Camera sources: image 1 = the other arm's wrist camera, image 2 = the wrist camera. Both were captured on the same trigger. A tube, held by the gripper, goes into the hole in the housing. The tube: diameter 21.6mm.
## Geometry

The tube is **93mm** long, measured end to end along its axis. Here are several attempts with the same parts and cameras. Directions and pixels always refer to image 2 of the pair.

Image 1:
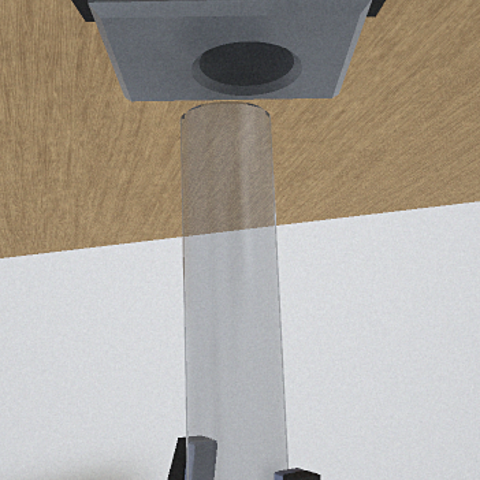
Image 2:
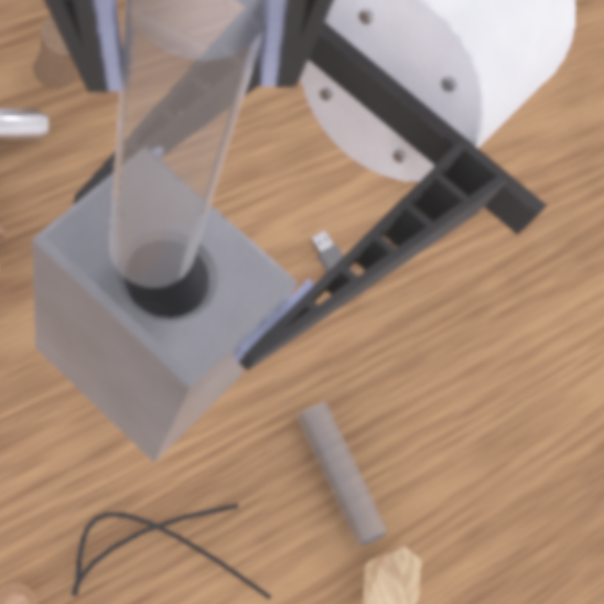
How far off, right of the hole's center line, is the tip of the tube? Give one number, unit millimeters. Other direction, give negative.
-5.7
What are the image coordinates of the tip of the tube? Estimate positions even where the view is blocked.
(152, 248)

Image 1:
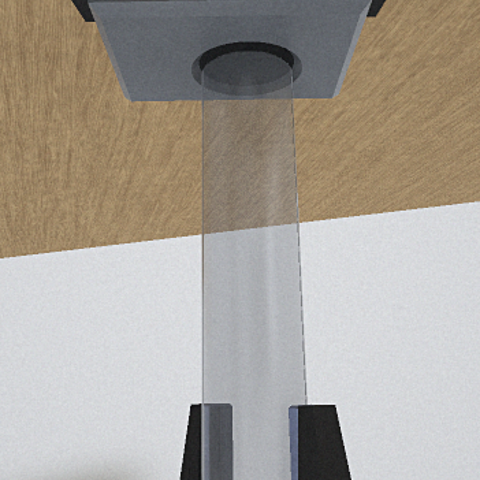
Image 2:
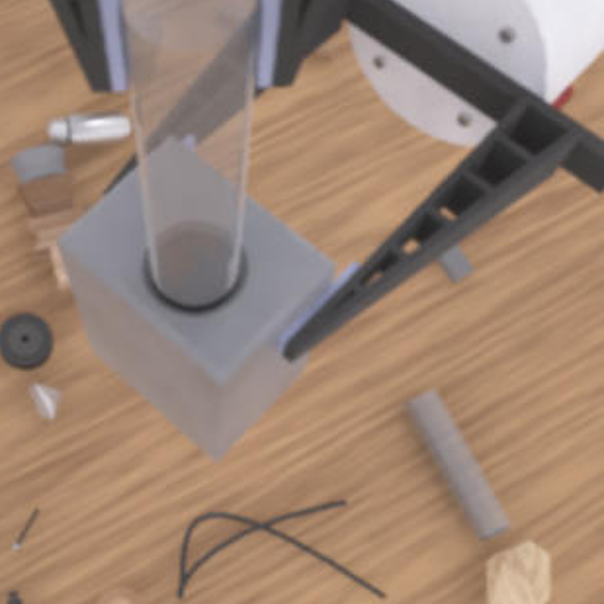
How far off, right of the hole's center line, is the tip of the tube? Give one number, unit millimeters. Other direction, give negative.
0.0
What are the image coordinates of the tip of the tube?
(195, 267)

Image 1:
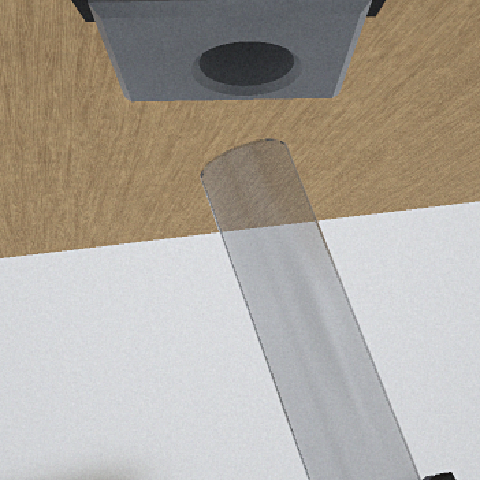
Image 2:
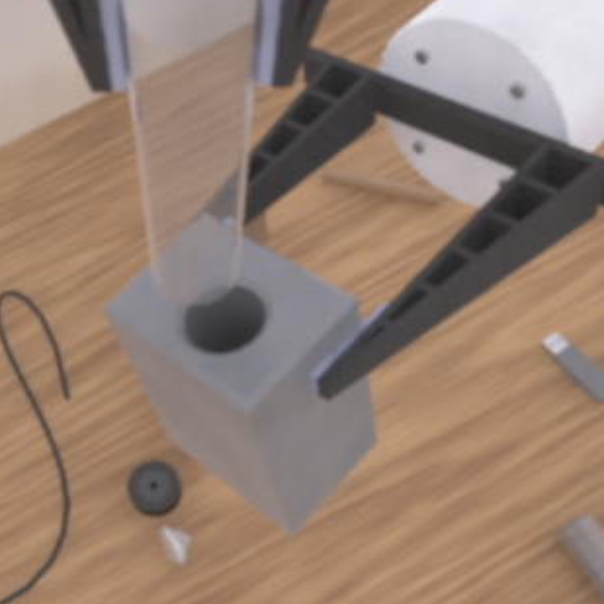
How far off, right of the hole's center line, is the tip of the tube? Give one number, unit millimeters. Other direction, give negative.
-2.7
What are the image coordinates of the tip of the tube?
(195, 267)
